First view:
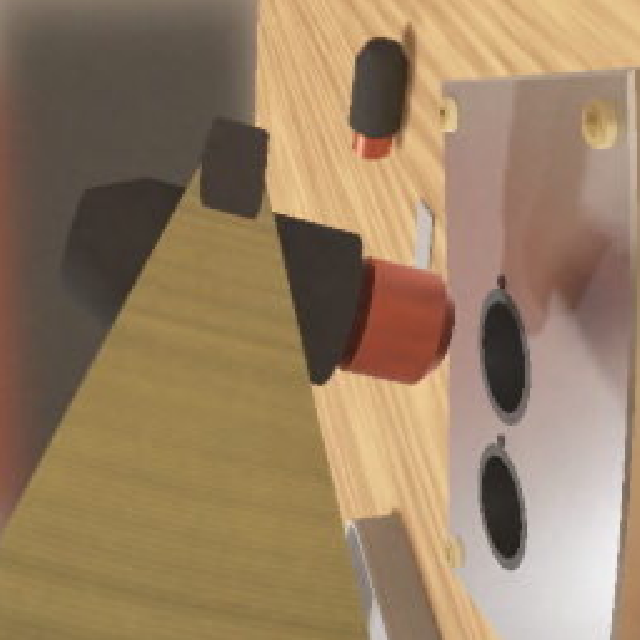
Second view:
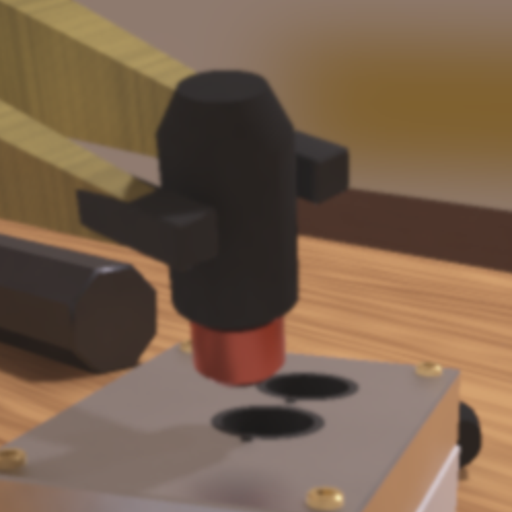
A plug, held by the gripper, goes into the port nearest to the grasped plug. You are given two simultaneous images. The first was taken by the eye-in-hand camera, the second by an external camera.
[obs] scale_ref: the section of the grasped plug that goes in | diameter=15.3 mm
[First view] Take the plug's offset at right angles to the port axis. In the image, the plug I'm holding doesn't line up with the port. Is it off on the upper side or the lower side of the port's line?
upper

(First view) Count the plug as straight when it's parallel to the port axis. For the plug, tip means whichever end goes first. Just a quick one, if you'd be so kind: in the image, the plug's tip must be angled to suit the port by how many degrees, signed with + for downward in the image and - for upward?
-18°

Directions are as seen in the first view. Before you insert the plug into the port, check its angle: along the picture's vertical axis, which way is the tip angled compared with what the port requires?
Down

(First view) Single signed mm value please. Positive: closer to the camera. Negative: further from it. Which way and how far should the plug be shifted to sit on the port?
-5

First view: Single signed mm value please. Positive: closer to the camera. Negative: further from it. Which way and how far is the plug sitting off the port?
5

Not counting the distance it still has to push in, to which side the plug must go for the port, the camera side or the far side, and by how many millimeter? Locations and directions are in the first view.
To the far side, 5 mm.
